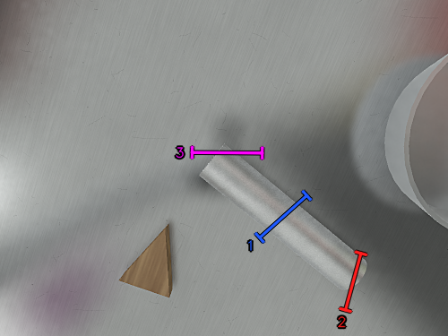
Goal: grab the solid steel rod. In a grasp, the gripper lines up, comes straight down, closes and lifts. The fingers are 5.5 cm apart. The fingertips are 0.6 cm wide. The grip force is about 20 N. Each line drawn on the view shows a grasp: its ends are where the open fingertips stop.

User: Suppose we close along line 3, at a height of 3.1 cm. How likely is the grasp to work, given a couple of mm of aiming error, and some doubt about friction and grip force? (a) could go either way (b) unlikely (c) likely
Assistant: b
